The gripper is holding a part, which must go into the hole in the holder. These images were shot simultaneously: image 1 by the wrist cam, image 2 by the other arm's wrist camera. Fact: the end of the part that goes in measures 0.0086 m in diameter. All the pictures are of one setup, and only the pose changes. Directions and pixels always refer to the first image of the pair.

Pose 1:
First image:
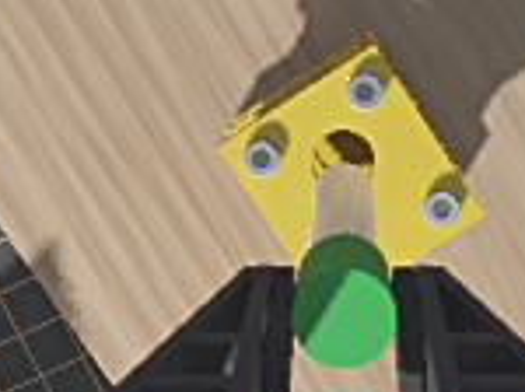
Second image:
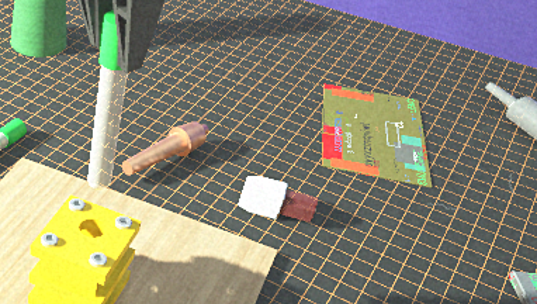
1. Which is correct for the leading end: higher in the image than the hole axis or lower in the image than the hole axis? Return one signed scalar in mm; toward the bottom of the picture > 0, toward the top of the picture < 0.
0.0
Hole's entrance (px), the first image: (343, 161)

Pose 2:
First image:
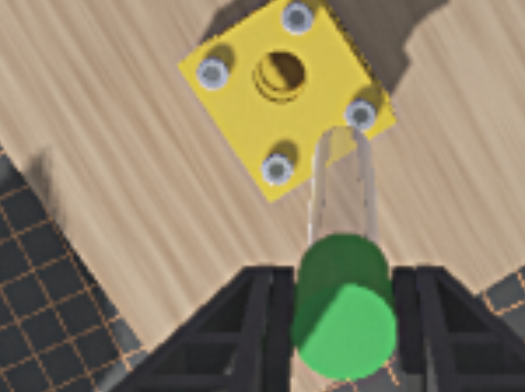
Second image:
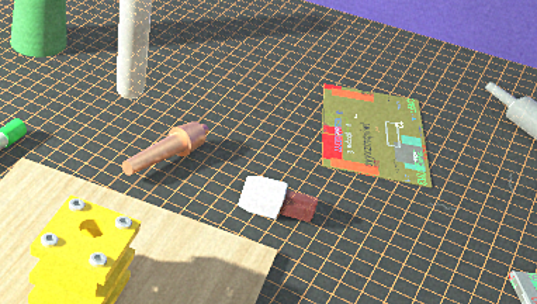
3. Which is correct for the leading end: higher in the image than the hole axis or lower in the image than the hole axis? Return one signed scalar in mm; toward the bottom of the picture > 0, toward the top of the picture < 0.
2.3
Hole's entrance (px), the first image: (280, 76)
